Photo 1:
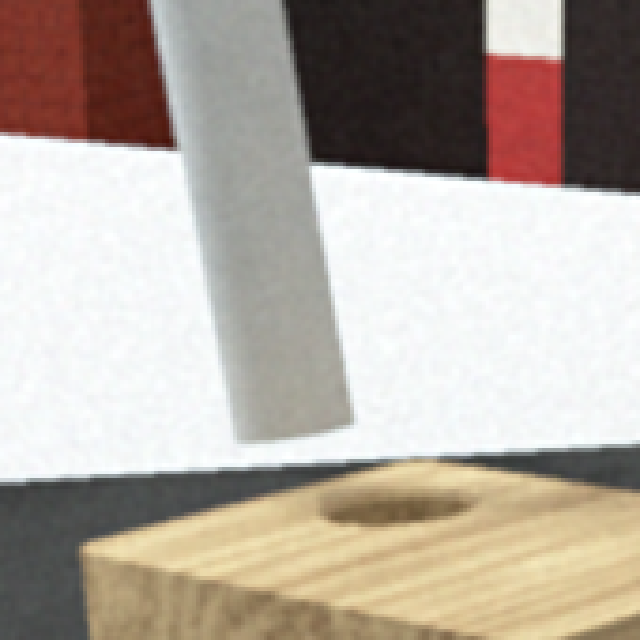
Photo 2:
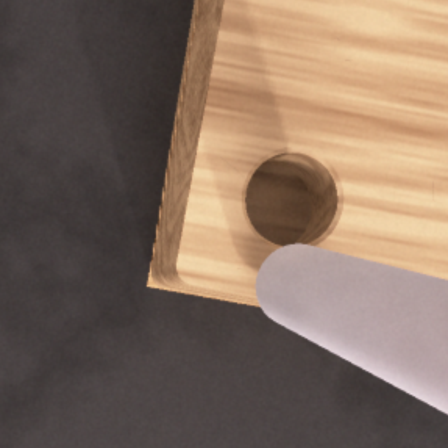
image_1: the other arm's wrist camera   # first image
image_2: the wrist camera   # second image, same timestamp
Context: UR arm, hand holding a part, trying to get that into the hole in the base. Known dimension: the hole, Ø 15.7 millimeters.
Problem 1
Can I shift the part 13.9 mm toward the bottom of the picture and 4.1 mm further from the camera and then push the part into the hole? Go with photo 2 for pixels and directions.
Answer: No. That move goes the wrong way. Swing the part's back end 7 deg toward the top of the picture and 2 deg further from the camera, pivoting on its tip. Move the part 13.9 mm toward the top of the picture and 4.1 mm further from the camera. Then slide it straight in.
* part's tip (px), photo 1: (295, 433)
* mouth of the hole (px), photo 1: (399, 506)
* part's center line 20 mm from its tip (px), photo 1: (261, 249)
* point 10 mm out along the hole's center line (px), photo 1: (390, 413)
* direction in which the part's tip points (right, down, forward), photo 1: [0.15, 0.96, 0.22]
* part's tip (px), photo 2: (296, 285)
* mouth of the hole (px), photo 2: (292, 199)
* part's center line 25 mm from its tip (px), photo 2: (340, 302)
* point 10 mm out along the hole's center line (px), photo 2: (309, 193)
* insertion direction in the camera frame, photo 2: [-0.05, -0.07, 1.00]
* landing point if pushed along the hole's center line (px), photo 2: (285, 286)
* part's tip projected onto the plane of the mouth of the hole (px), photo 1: (301, 494)
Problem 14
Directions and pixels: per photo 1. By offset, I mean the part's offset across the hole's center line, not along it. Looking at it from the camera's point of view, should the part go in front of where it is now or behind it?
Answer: front
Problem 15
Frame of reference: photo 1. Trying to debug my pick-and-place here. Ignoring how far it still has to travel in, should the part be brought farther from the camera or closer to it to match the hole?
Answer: Closer
